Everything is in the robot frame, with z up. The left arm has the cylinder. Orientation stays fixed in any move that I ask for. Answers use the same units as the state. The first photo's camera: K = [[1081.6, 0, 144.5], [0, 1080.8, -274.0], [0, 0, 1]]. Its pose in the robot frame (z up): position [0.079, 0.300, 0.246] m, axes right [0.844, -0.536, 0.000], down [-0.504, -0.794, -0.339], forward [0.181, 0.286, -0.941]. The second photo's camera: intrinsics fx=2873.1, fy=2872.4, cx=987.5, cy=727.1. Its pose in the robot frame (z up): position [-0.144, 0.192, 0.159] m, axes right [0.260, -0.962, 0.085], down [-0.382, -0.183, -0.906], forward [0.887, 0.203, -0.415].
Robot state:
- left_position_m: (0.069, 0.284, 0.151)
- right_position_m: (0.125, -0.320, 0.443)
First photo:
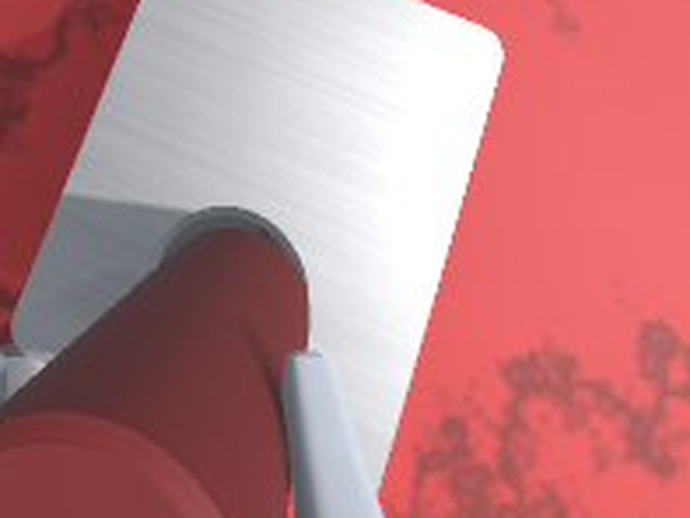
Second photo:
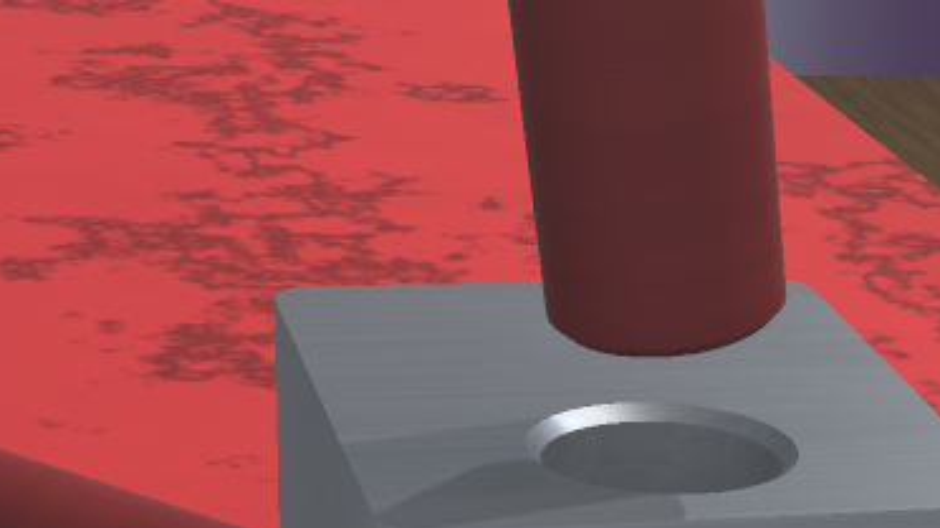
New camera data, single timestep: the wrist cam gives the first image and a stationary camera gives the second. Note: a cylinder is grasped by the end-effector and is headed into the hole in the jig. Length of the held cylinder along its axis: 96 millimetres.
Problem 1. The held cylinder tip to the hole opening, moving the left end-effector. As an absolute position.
(0.069, 0.284, 0.139)
